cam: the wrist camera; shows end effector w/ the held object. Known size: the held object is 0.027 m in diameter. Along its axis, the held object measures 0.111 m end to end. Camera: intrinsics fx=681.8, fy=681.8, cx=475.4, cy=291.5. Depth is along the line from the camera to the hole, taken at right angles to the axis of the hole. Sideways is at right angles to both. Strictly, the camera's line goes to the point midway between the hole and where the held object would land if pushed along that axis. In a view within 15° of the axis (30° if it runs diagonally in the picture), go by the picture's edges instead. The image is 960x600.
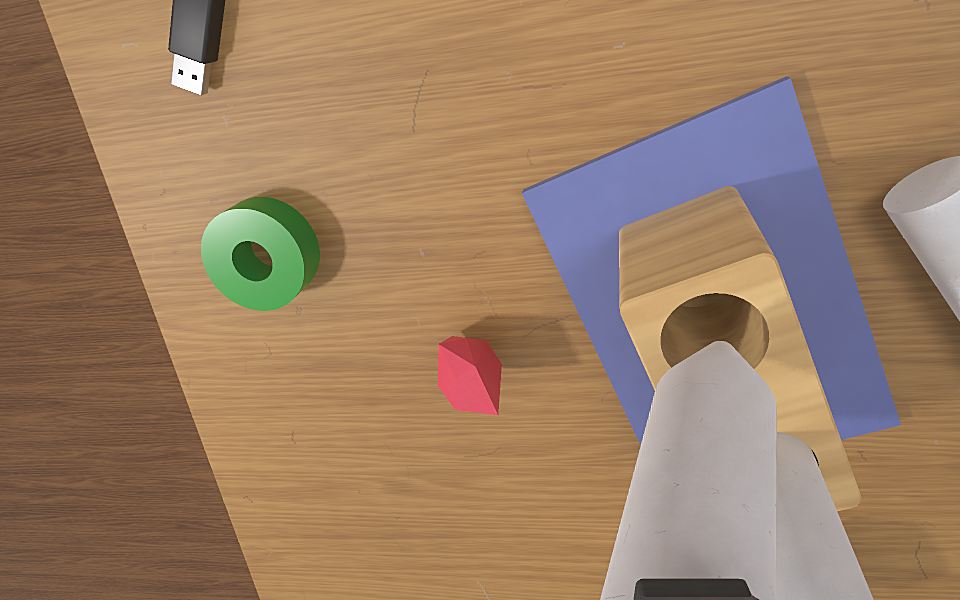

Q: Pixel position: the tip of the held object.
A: x=721, y=351

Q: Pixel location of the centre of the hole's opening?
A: x=713, y=340

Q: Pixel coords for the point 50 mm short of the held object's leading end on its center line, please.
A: x=703, y=481

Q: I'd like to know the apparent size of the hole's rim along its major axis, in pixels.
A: 109 px

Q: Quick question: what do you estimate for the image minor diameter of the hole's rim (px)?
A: 91 px

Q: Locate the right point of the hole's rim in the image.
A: x=768, y=328

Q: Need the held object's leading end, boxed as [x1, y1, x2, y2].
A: [707, 340, 734, 362]

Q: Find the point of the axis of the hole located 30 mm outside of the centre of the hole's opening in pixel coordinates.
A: x=730, y=402

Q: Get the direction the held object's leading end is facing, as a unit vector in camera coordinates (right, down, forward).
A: [0.36, -0.45, 0.81]

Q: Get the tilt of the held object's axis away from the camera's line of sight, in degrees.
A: 32 degrees

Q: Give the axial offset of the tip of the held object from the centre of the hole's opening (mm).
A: 6.3 mm

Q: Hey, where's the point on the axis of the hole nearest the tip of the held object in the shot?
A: x=717, y=351

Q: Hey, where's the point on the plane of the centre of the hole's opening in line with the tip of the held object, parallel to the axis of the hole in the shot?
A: x=717, y=340

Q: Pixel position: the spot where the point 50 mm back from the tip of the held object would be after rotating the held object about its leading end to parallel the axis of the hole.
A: x=756, y=477

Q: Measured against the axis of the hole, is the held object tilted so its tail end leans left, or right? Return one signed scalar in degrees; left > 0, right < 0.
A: 12

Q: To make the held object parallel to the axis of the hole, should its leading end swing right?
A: No

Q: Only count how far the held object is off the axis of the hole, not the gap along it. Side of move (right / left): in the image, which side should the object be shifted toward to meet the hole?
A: Left

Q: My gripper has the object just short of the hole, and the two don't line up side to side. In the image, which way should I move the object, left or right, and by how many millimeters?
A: Left, 1.0 mm
